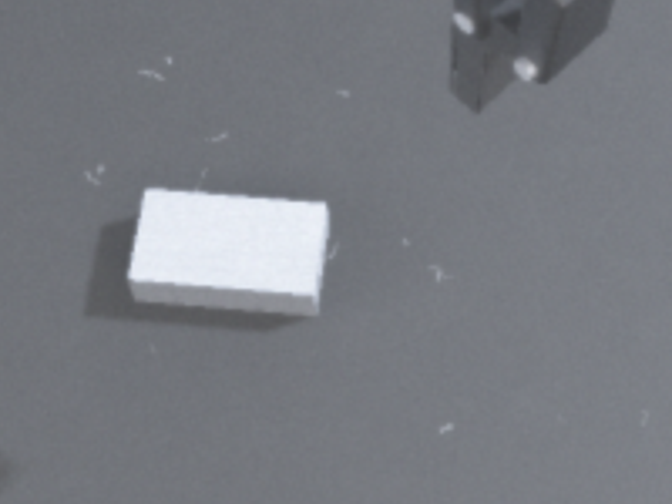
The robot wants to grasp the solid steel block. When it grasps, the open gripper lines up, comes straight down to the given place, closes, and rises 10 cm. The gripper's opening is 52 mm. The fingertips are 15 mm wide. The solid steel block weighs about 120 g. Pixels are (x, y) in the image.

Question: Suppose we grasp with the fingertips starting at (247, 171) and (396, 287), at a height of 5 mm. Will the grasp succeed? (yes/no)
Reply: no
